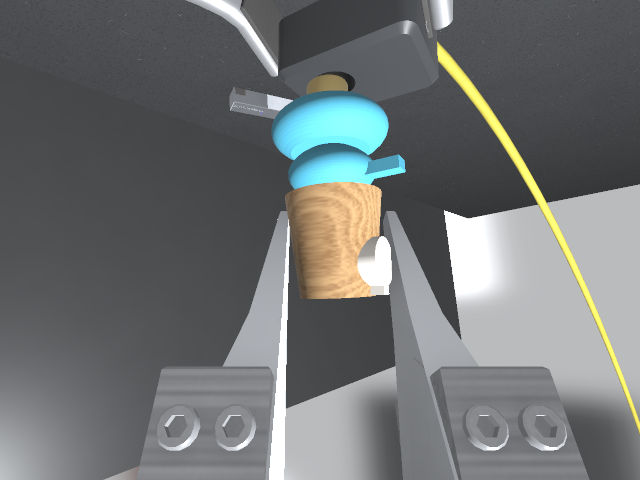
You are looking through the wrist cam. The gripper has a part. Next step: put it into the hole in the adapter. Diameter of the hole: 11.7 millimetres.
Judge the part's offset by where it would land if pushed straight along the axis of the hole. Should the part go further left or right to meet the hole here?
right
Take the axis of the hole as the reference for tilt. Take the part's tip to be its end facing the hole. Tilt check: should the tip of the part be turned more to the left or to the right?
right
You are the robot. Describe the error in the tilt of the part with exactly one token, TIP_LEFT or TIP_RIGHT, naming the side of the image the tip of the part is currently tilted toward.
TIP_LEFT
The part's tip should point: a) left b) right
b
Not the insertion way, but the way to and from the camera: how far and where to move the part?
1 mm farther from the camera
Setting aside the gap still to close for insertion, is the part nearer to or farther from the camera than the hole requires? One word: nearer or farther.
nearer
